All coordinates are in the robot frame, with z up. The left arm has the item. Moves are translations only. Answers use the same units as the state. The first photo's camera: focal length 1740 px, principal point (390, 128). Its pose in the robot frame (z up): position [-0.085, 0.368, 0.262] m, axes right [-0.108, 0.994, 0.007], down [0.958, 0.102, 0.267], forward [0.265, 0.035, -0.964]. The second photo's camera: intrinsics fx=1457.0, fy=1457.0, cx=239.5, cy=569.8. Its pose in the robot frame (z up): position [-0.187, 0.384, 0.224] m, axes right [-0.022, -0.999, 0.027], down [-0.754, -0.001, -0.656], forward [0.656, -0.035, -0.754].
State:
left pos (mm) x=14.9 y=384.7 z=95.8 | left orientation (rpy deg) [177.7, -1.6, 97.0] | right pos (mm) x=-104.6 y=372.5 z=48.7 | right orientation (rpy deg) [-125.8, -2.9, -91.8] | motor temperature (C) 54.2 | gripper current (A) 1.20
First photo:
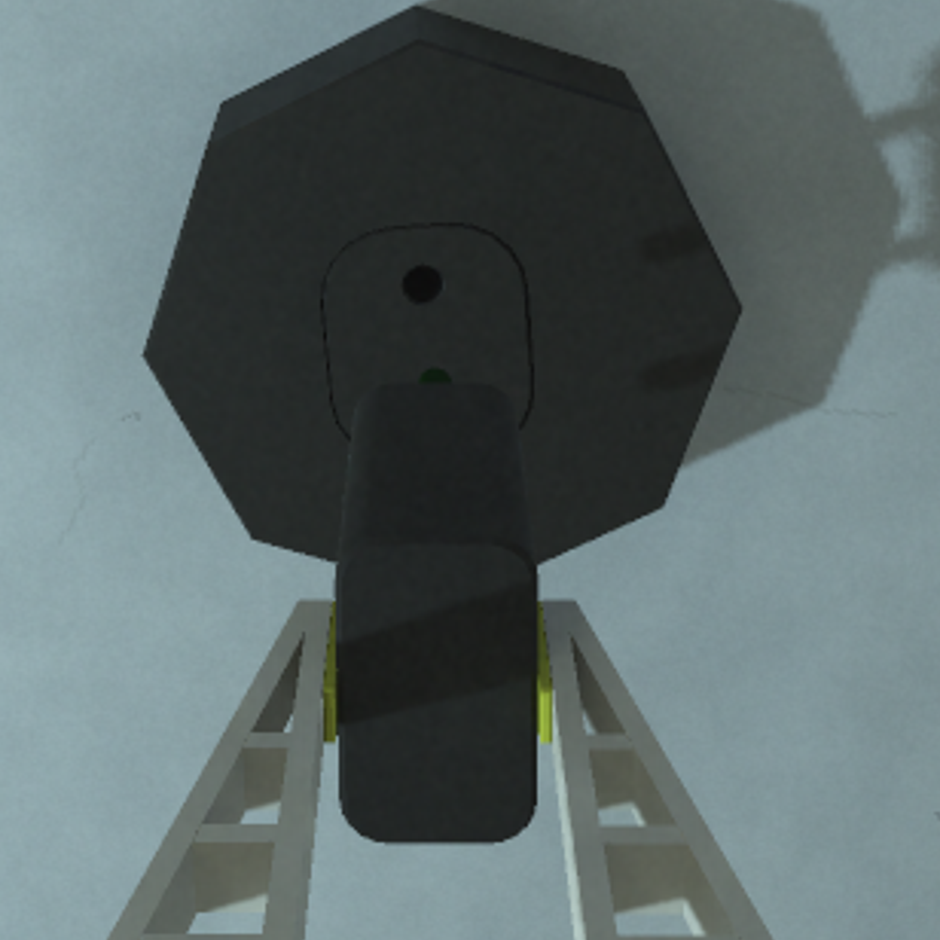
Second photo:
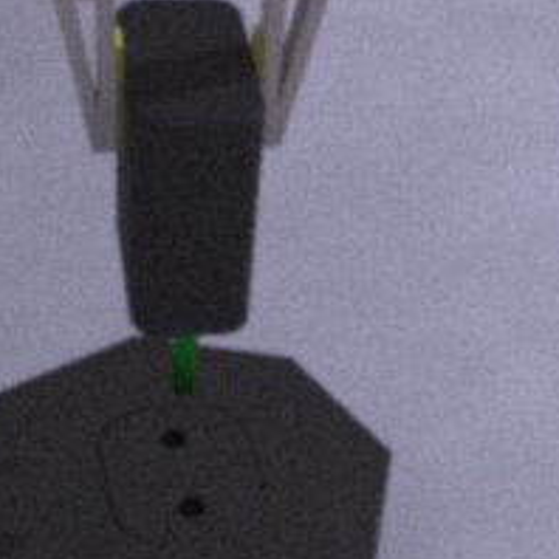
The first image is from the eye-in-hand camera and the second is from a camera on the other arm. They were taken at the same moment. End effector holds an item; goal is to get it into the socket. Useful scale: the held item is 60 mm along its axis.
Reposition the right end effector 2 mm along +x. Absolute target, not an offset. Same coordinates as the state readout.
x=-102.6 y=372.5 z=48.7

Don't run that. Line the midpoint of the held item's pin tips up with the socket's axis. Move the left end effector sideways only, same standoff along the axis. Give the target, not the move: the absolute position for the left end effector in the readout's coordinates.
x=11.1 y=384.1 z=95.8
